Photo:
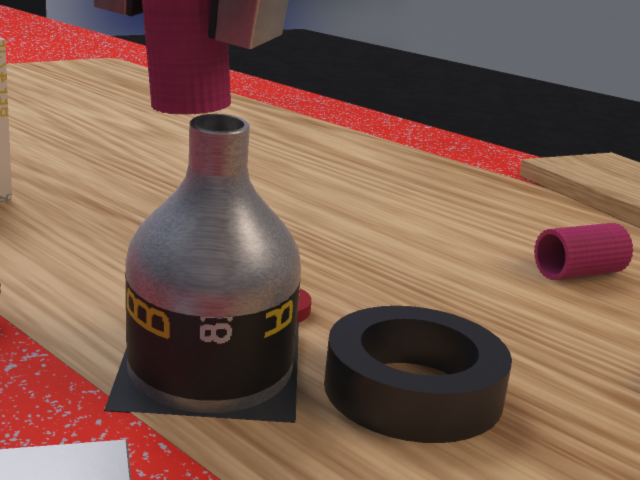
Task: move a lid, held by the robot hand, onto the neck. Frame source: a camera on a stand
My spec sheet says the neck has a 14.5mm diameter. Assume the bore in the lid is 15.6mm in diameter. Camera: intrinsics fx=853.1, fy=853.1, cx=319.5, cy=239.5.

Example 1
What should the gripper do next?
Swing the lid's back end 5 deg right and 4 deg towards the camera, pivoting on its leading end. Shift the lid 7 mm right and 5 mm towards the camera. Then guide it straight on.
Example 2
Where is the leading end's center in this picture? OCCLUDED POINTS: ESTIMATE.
(191,104)
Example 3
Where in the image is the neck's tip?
(219,123)
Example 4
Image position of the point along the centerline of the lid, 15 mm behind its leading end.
(187,42)
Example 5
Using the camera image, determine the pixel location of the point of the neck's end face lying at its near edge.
(219,133)
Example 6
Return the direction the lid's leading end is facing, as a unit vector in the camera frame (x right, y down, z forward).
[0.01, 0.92, 0.39]
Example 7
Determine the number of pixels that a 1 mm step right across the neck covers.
4.2
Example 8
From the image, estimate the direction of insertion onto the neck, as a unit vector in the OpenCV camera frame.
[-0.09, 0.89, 0.44]
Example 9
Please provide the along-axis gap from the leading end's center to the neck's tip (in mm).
3
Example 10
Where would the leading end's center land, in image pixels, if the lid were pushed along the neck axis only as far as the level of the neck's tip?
(191,114)
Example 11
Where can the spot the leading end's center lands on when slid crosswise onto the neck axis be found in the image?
(220,112)
